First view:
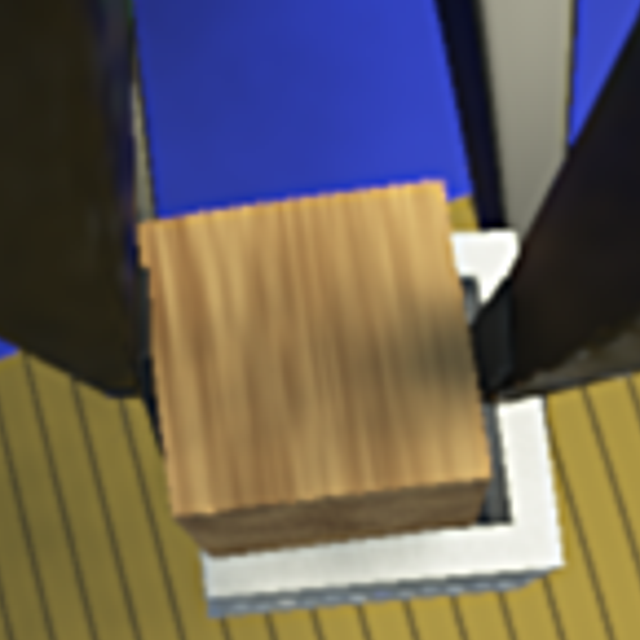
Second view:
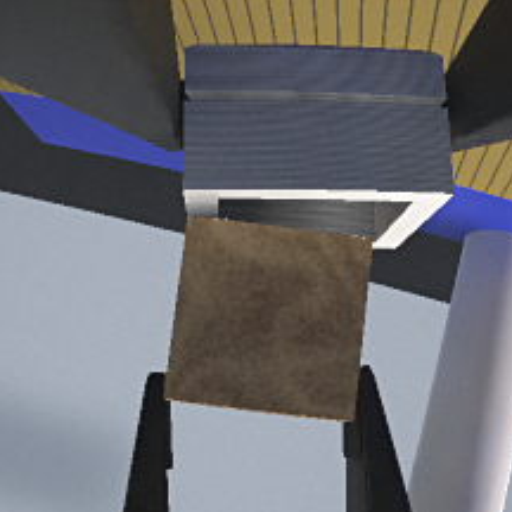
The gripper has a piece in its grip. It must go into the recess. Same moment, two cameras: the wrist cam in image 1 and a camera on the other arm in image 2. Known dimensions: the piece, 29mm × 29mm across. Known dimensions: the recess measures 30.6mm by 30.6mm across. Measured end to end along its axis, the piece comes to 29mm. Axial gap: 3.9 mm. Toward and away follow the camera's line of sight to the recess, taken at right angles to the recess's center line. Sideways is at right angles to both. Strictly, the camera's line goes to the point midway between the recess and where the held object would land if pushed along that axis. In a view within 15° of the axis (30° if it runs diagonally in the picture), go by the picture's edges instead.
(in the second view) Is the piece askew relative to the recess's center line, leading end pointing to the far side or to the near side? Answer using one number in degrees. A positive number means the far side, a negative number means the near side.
1
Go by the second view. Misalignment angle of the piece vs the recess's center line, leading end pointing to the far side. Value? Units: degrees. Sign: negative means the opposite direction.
1
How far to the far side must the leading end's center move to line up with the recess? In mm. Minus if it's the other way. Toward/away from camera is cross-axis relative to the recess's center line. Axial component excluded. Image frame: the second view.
-1.2
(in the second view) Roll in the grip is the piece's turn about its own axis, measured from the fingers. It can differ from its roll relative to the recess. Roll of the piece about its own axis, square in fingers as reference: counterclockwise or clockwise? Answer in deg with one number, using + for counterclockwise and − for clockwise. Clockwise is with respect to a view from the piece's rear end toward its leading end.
7
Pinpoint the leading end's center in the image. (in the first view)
(325, 416)
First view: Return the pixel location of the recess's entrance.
(366, 406)
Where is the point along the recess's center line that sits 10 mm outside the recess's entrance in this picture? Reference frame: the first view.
(376, 383)
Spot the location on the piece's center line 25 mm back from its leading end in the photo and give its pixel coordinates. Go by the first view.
(312, 354)
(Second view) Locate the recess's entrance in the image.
(306, 222)
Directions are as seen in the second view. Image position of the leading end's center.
(275, 246)
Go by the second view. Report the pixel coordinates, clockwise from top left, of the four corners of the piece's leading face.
(187, 215), (372, 238), (345, 272), (196, 253)
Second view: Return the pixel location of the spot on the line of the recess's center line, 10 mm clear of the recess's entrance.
(307, 279)
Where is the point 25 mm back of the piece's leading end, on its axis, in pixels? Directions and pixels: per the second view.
(258, 390)
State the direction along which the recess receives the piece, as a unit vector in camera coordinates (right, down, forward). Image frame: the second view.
[0.00, -1.00, 0.08]
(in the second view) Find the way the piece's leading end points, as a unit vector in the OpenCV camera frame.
[0.12, -0.99, 0.08]
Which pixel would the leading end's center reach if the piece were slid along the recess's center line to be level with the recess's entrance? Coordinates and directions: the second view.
(275, 224)
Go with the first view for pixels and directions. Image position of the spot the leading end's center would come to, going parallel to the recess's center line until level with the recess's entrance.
(322, 424)
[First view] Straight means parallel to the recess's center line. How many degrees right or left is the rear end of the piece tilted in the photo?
7° left.
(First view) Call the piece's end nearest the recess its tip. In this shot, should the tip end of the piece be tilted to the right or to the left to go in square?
It should be tilted to the left.
